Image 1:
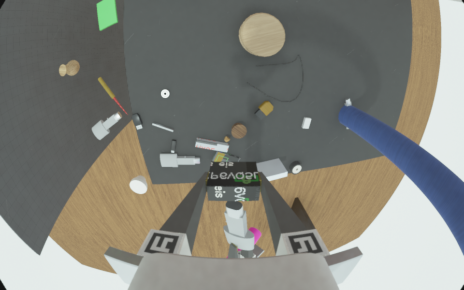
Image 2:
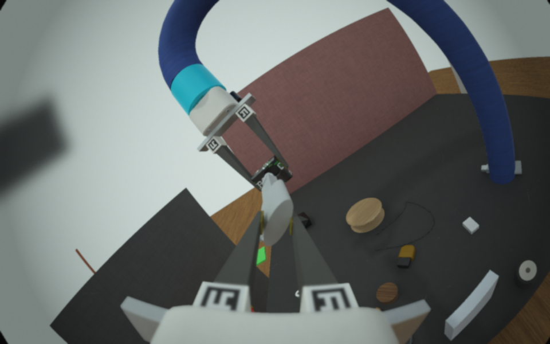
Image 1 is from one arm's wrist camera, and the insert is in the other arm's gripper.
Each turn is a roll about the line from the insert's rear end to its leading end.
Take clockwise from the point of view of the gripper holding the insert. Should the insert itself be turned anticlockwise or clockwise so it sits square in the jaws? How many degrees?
23° anticlockwise
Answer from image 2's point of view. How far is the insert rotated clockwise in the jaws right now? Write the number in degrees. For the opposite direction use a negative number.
23
